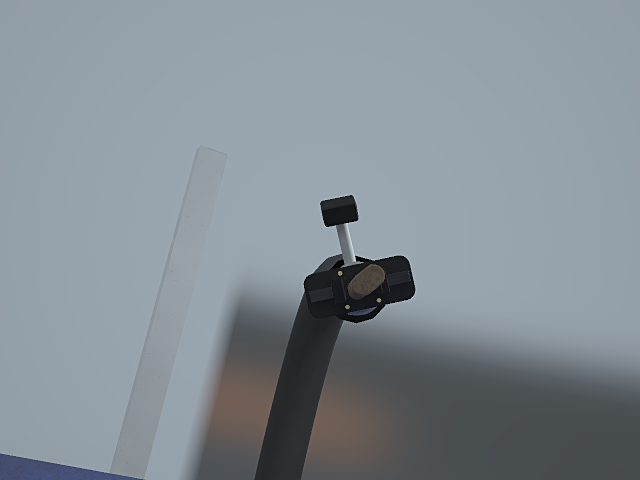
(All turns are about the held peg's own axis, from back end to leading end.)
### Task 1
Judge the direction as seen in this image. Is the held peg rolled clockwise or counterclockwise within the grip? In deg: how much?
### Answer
Counterclockwise, 26 degrees
